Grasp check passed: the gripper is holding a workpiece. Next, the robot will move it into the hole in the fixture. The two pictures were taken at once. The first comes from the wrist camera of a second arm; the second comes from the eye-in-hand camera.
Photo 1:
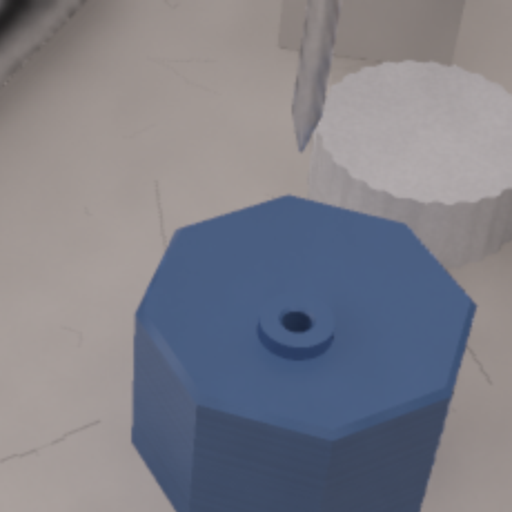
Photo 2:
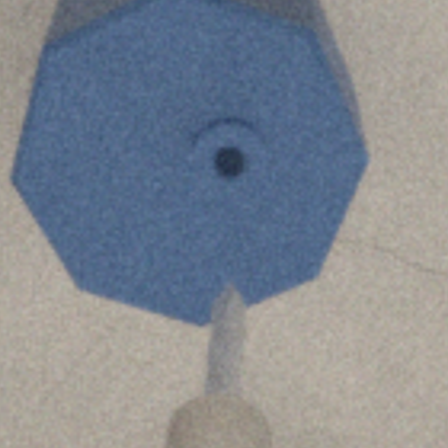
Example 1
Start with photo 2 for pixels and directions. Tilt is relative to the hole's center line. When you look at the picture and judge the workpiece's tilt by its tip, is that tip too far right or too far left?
The tip is too far right.

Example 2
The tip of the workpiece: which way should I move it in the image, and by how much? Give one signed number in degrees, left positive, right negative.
2°

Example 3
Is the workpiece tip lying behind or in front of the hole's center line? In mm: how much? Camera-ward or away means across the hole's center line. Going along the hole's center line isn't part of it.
3 mm behind

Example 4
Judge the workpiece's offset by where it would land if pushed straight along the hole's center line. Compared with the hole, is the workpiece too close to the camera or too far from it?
Too far

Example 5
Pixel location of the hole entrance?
(229, 164)

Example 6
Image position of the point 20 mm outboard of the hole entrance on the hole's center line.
(229, 246)

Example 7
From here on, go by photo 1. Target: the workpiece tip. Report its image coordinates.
(301, 151)

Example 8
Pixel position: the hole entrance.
(297, 319)

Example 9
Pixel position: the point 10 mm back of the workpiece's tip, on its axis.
(313, 69)

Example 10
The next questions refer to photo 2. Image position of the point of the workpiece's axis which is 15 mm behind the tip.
(224, 364)

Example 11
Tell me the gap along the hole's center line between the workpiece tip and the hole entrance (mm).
23

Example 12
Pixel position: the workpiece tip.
(230, 283)

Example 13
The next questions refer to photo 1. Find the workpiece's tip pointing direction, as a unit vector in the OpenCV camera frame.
[-0.09, 0.62, 0.78]

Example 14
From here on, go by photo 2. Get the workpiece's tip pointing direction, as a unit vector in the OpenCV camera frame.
[0.04, -0.65, 0.76]

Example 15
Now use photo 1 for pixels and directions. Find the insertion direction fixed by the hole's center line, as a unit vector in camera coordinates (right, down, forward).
[-0.06, 0.60, 0.79]

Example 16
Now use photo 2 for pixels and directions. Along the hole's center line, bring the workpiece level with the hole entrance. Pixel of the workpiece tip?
(230, 185)

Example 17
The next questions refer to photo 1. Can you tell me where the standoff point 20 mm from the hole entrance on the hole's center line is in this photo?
(316, 185)

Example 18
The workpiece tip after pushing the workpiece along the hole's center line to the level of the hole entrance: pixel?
(280, 309)
